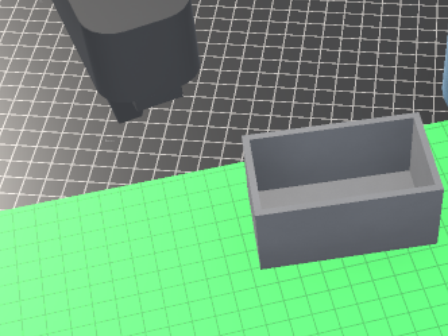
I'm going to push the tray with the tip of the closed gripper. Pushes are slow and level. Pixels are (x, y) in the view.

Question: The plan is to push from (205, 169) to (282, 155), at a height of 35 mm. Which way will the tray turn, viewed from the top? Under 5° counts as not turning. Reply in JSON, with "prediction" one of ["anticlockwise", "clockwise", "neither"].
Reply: {"prediction": "clockwise"}
